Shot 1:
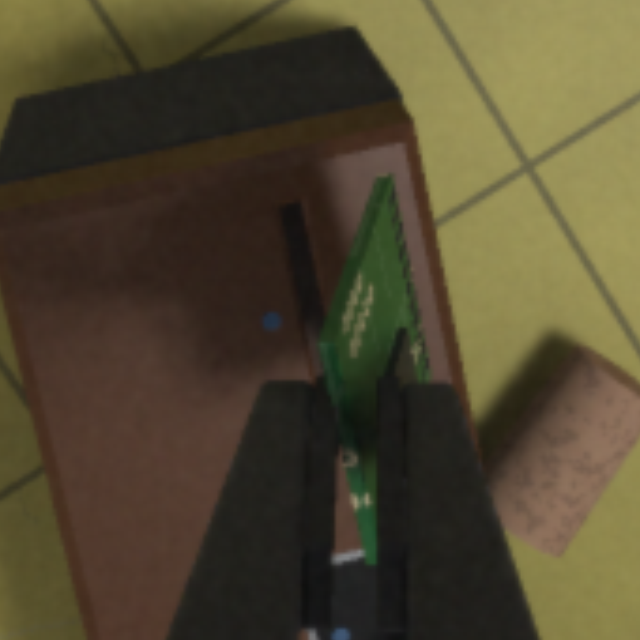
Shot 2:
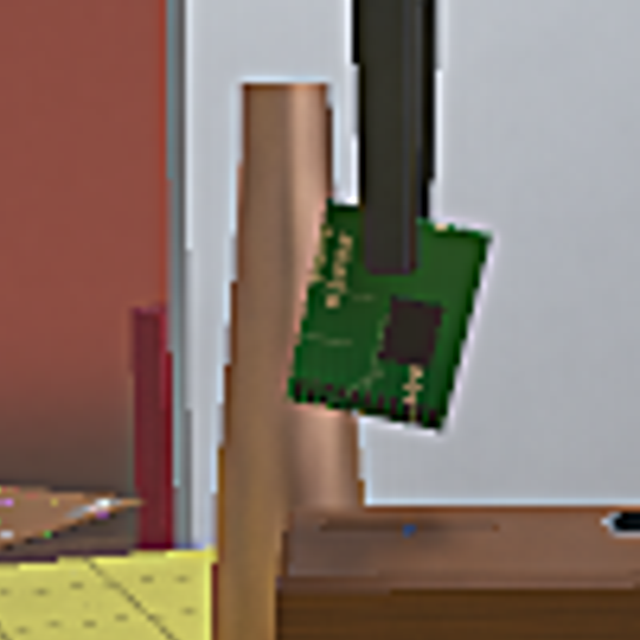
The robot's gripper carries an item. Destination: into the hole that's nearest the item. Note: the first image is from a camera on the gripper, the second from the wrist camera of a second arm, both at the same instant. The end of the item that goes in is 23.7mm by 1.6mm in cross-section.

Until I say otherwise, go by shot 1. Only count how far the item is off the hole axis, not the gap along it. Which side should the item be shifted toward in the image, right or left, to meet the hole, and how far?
Left, 10.4 mm
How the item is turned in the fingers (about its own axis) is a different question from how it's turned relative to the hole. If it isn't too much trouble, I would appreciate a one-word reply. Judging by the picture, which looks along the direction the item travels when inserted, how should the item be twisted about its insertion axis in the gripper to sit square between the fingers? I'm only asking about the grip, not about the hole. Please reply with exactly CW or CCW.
CW
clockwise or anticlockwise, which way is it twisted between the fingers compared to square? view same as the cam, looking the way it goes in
anticlockwise
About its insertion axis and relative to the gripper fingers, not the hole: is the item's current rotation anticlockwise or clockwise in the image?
anticlockwise
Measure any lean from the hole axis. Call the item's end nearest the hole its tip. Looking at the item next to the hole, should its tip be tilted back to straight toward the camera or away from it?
Its tip should be tilted back away from the camera.
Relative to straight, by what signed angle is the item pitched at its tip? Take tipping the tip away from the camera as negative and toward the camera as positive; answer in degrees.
+10°
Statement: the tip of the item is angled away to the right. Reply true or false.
true
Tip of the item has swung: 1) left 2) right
2
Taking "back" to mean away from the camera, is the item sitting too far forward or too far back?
too far forward
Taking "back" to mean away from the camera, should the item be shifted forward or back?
back
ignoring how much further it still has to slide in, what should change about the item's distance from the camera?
make it farther
